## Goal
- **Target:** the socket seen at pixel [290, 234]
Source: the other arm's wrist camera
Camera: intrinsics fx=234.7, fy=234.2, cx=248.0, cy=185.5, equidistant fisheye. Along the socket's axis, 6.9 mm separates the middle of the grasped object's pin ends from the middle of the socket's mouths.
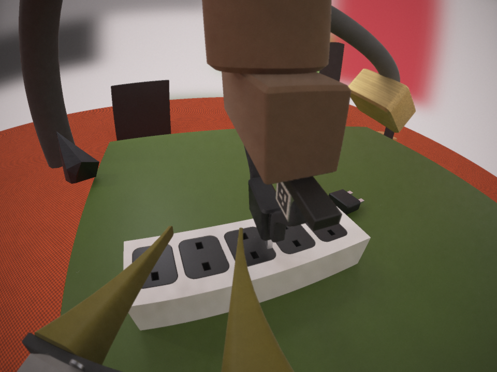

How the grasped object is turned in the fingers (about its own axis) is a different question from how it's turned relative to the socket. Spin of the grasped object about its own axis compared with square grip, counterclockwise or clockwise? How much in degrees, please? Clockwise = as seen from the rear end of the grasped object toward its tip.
0 degrees
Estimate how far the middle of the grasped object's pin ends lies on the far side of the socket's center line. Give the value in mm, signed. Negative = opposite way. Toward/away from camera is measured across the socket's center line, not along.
-14.3
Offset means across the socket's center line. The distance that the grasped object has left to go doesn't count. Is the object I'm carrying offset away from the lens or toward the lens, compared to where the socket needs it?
It's offset toward the lens.
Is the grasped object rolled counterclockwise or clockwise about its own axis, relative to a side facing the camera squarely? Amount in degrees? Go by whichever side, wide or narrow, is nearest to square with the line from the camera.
Counterclockwise, 19 degrees
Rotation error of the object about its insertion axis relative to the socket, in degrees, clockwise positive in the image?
+7
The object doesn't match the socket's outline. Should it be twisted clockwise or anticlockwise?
anticlockwise
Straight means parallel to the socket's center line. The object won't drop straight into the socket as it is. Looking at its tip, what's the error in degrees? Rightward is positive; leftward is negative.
+4°
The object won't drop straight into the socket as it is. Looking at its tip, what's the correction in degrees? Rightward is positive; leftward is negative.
-4°
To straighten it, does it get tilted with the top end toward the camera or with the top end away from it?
Top away
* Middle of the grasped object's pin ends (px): [264, 235]
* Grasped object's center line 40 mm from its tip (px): [265, 197]
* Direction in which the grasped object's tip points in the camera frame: [0.03, 0.78, 0.62]
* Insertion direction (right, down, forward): [-0.07, 0.86, 0.51]
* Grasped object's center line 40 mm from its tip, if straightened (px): [270, 192]
